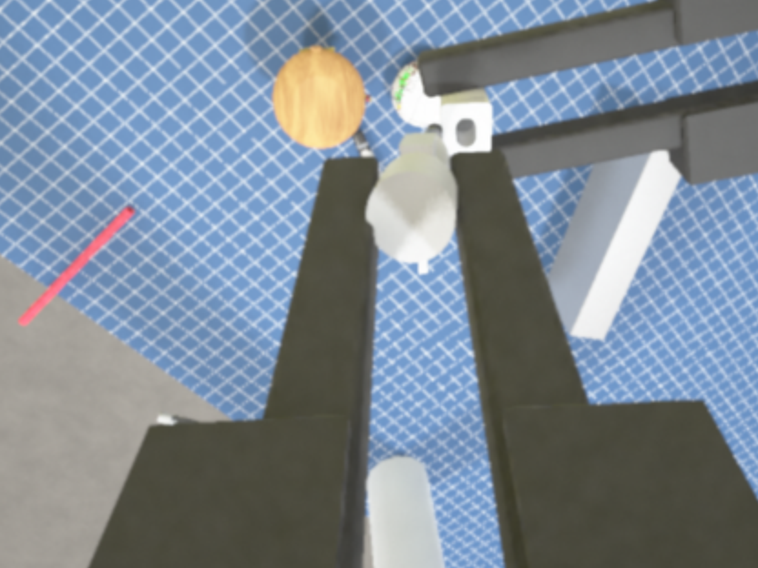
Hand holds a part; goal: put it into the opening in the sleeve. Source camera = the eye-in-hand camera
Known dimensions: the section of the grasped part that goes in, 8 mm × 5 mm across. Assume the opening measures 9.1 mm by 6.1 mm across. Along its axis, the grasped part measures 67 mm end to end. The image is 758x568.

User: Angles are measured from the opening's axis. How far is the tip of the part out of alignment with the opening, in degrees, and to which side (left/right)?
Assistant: 4 degrees, right

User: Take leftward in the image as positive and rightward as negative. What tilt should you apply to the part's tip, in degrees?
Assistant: 4°

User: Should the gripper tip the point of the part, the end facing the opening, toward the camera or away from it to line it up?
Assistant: Toward the camera

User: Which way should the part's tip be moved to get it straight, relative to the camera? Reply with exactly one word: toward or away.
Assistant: toward

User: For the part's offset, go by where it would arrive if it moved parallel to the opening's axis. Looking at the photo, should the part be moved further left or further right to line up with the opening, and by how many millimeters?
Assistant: Further right, 8.6 mm

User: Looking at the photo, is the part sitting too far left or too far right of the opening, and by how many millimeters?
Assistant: Too far left, 8.6 mm
